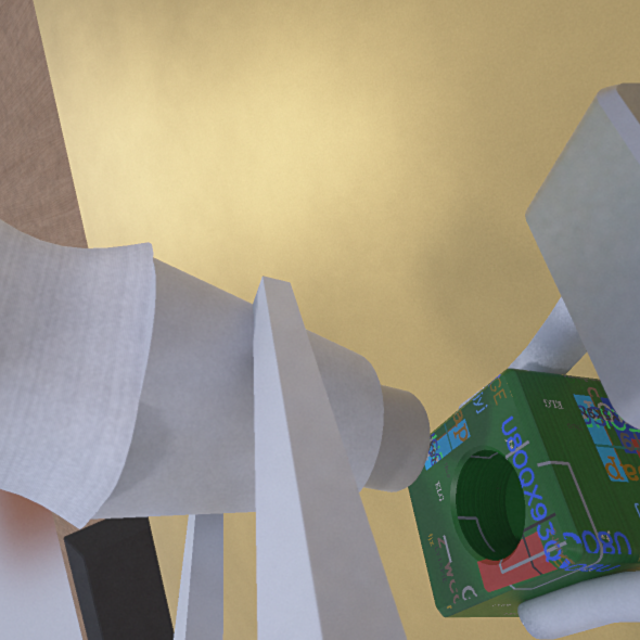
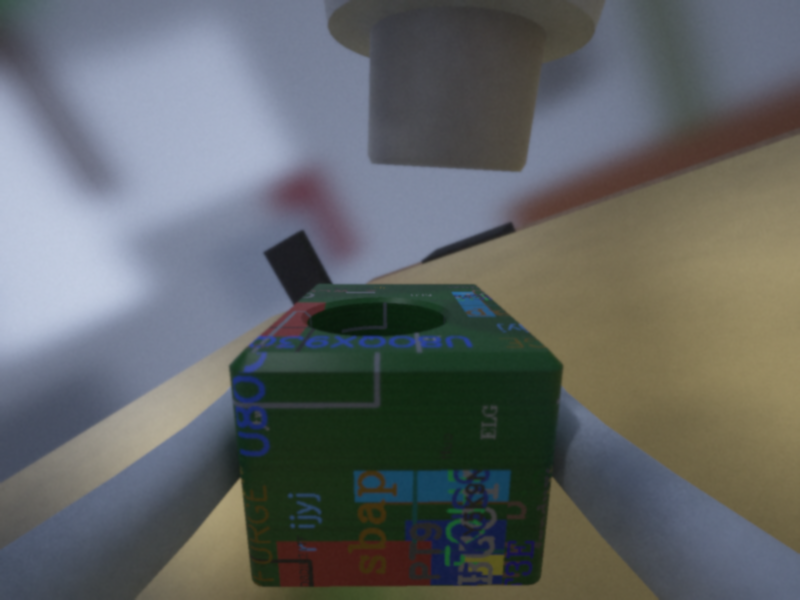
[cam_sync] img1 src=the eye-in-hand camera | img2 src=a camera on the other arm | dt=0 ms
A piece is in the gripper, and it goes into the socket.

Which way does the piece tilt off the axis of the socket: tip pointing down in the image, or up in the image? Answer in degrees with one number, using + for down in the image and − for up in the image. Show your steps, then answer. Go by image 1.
Tip at [398, 440]
50 mm back along its center line: [164, 392]
If it were straight, that would be at [155, 420]
The difference has a component of 27.2 px up in the image
At about 5.64 px/mm, that's 27.2 / 5.64 = 4.8 mm
Its tail end leans asin(4.8 / 50) = 6° that way, so its tip points down in the image
Final answer: 6
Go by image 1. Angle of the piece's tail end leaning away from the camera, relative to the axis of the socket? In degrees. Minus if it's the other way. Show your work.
If it were straight, the piece would be seen about 59° from end-on
It's seen about 54° from end-on
Its tail end leans 59 - 54 = 5° toward the camera, so its tip points away from the camera
Final answer: -5
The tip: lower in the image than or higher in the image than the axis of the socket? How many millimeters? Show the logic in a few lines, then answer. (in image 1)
Tip at [398, 440], socket at [484, 503]
Gap along the axis ≈ 21.7 mm
Pushed straight in, it lands at [489, 448]
Its miss has a component of 55.7 px up in the image
Scale that way ≈ 4.89 px/mm
Offset = 55.7 / 4.89 = 11.4 mm
Final answer: Higher, 11.4 mm
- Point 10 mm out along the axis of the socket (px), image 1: [443, 501]
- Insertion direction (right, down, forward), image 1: [0.95, 0.13, 0.27]
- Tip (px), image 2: [444, 168]
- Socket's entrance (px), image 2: [377, 313]
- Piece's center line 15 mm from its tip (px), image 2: [456, 34]
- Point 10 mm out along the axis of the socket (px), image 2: [376, 251]
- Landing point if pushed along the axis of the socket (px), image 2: [440, 324]
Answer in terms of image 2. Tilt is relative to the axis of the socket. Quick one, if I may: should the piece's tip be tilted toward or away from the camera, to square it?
Toward
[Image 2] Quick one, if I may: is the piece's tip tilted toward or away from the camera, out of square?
Away
